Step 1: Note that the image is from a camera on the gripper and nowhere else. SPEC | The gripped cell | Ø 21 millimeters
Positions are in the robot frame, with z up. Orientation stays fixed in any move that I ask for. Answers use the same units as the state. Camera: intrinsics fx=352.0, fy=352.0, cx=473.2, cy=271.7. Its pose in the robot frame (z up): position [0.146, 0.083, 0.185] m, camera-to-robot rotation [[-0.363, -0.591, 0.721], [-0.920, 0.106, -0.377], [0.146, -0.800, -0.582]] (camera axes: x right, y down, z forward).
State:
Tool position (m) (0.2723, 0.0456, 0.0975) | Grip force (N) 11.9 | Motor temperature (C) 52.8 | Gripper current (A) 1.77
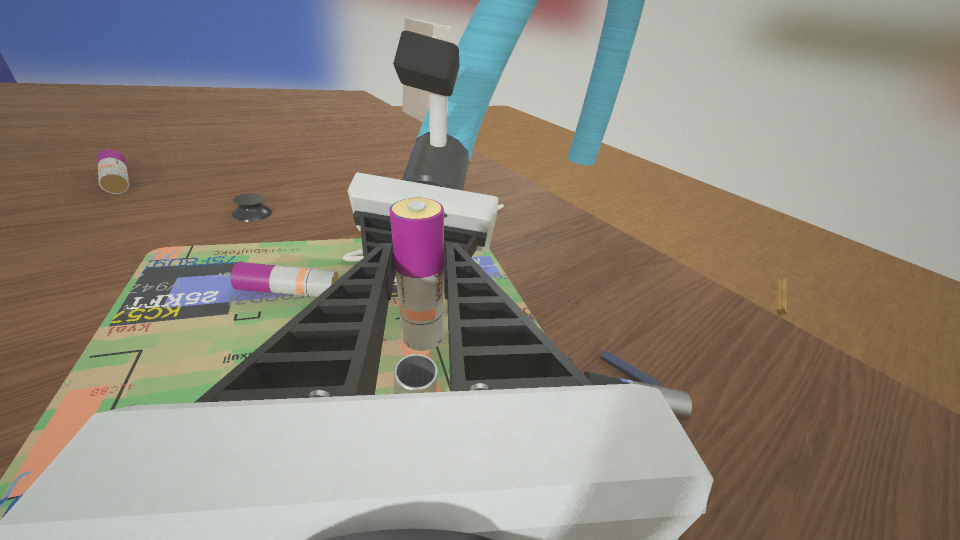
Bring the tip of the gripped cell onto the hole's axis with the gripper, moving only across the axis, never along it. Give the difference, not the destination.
(0.0027, 0.0013, 0.0000)
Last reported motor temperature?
52.8 C
